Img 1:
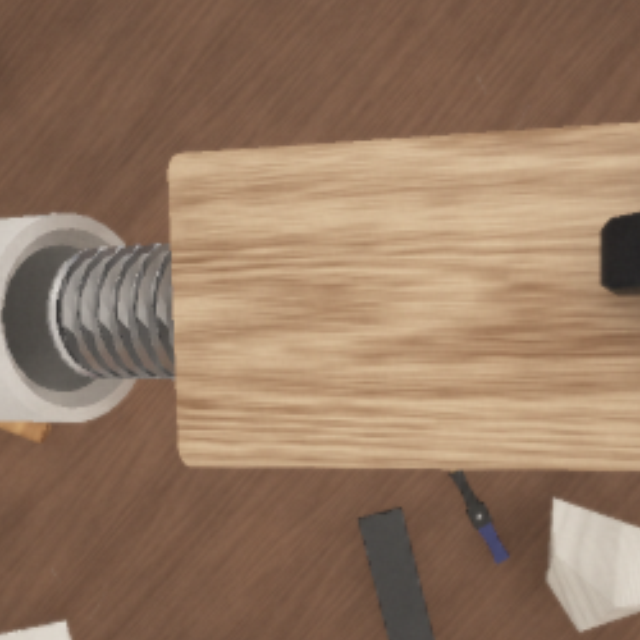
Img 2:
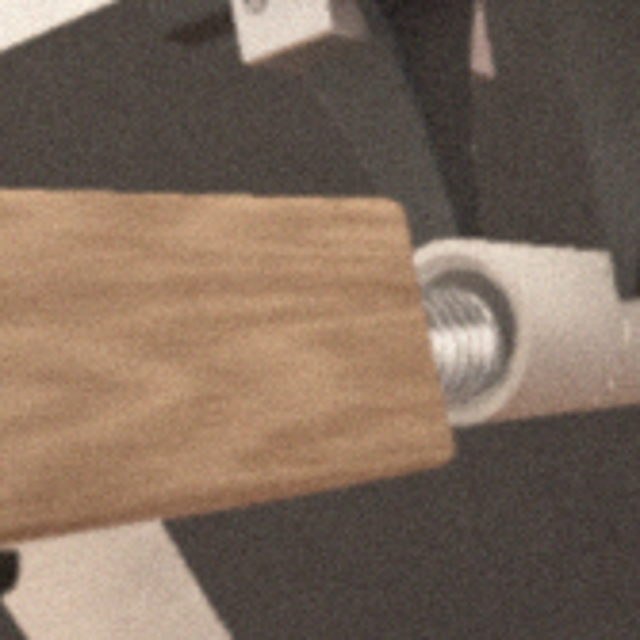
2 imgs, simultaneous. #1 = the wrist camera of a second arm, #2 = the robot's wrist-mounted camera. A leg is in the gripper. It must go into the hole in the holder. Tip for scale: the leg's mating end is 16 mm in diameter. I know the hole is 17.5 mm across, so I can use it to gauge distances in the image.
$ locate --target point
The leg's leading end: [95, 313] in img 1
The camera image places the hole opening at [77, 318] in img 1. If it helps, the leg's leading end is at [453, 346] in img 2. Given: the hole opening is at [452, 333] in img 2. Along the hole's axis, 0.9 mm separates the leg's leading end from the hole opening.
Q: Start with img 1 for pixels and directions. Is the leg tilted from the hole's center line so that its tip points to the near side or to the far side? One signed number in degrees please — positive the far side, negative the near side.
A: -2
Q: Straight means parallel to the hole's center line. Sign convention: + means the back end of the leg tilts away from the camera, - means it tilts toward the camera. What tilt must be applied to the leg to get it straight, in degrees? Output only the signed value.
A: -2
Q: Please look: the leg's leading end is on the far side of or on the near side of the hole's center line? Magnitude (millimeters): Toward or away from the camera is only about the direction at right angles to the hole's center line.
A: 1.8 mm to the far side
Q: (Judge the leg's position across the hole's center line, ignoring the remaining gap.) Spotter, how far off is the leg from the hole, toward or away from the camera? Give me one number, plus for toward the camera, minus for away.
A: -1.8 mm
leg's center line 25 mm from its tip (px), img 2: [315, 357]
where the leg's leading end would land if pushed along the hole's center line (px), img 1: [89, 313]
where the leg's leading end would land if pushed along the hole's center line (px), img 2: [457, 345]
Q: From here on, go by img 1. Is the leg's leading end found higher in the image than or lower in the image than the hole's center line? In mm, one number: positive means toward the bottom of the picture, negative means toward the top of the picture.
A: -0.5
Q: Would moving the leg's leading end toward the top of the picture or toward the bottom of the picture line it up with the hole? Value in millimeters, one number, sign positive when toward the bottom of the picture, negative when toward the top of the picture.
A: 0.5
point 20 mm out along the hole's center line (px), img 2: [345, 335]
